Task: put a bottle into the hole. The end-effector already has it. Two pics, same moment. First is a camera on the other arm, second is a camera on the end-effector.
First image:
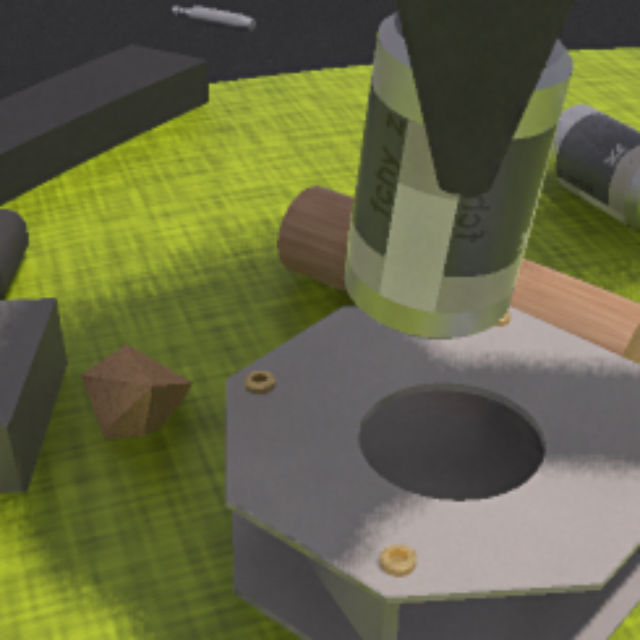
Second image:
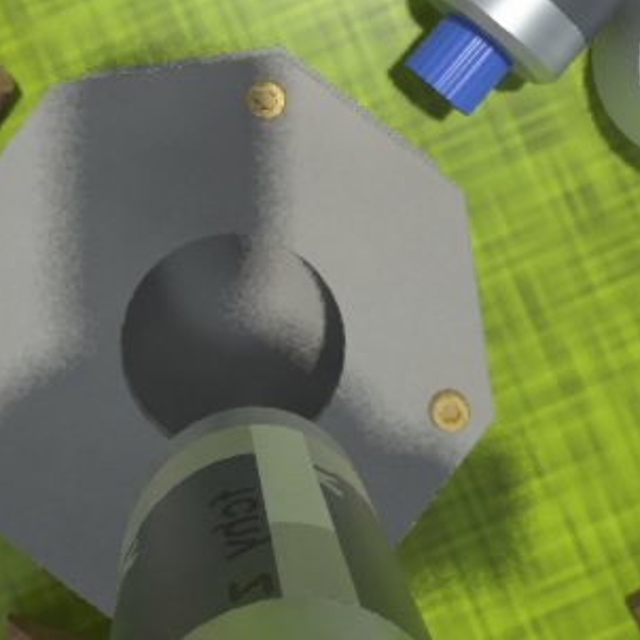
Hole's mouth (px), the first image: [452, 438]
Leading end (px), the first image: [426, 292]
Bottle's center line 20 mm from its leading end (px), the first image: [445, 195]
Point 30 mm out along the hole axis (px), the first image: [464, 306]
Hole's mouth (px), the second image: [232, 346]
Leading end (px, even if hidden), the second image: [247, 525]
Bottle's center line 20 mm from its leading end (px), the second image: [263, 634]
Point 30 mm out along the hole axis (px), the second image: [217, 445]
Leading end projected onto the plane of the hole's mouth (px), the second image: [257, 390]
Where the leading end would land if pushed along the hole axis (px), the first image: [415, 449]

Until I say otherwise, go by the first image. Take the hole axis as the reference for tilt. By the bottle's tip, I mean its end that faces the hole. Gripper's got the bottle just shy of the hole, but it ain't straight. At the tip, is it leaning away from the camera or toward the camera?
Away

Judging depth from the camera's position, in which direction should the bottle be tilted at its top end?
Away from the camera's position

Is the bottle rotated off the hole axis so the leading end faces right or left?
Left

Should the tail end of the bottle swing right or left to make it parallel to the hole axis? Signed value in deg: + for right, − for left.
-6

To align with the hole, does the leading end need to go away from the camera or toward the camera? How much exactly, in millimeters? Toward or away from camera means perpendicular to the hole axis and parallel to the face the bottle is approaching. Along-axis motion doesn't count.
Away, 4.4 mm

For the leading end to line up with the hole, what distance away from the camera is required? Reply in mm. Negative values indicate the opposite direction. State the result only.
4.4

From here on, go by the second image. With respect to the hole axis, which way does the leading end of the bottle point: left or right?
Left

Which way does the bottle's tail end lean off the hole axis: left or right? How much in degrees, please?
Right, 6°
